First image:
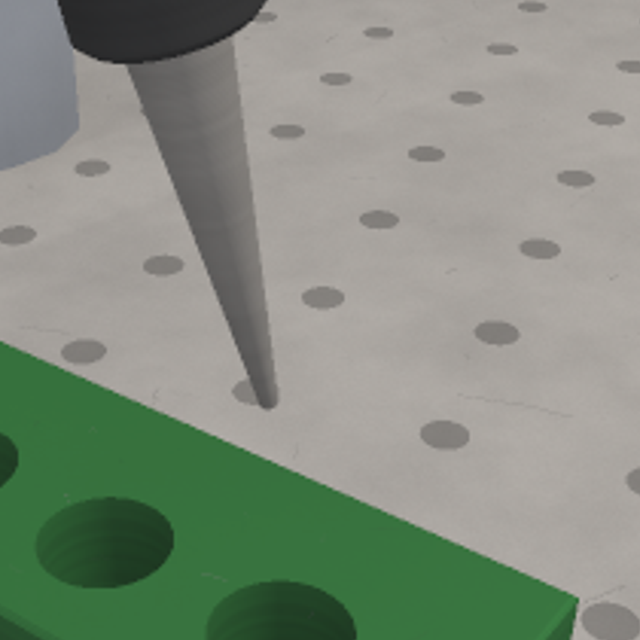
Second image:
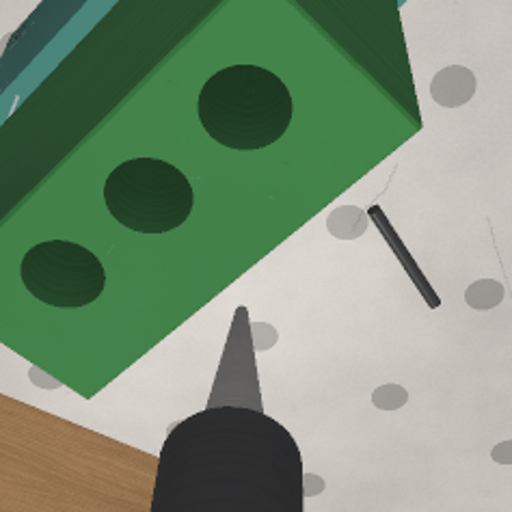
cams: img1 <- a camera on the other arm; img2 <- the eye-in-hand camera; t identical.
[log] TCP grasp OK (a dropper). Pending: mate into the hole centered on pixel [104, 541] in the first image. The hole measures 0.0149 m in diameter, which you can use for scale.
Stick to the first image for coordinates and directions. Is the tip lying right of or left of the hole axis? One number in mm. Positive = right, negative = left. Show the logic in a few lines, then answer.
Tip at [269, 403], hole at [104, 541]
Gap along the axis ≈ 5.1 mm
Pushed straight in, it lands at [269, 439]
Its miss has a component of 168.1 px right
Scale that way ≈ 8.96 px/mm
Offset = 168.1 / 8.96 = 18.8 mm
=> 18.8
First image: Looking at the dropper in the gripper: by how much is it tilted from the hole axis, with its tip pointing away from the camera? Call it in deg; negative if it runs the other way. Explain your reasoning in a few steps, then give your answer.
If it were straight, the dropper would be seen about 55° from end-on
It's seen about 54° from end-on
Its tail end leans 55 - 54 = 1° closer to the camera, so its tip points farther from the camera
=> 1
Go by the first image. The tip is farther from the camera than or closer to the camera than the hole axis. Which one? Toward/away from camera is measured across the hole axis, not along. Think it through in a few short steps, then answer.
The first image: tip at [269, 403], hole at [104, 541]
The second image: tip at [241, 311], hole at [148, 196]
Let g be the gap along the axis, d the offset away from the first image's camera, and s the offset to the right in the first image
s ≈ 18.8 mm
In the first image it looks 13.8 mm out along the axis: 0.76 g + 0.65 d - 0.05 s = 13.8
In the second image it looks 19.3 mm across the axis (right is positive): 0.99 d + 0.13 s = 19.3
Solving: g = 4.8 mm, d = 17.0 mm
=> farther
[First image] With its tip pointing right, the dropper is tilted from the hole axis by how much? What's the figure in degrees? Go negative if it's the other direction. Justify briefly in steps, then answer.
Tip at [269, 403]
30 mm back along its center line: [210, 171]
If it were straight, that would be at [270, 161]
The difference has a component of 60.5 px left
At about 9.88 px/mm, that's 60.5 / 9.88 = 6.1 mm
Its tail end leans asin(6.1 / 30) = 12° that way, so its tip points right
=> 12
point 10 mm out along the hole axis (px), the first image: [98, 467]
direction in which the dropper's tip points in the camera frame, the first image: [0.22, 0.76, 0.61]
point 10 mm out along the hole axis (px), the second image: [142, 230]
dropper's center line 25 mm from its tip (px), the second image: [236, 384]
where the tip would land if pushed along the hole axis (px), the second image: [242, 293]
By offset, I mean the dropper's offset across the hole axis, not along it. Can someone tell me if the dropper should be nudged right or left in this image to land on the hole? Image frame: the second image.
It should be nudged left.
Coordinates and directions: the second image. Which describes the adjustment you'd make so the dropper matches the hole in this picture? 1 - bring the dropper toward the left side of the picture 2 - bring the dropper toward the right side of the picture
1
